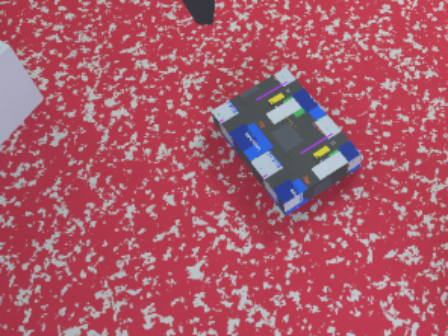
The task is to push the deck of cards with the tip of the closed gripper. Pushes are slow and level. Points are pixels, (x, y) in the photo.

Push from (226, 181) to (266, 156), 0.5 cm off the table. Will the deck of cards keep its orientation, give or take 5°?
Yes.
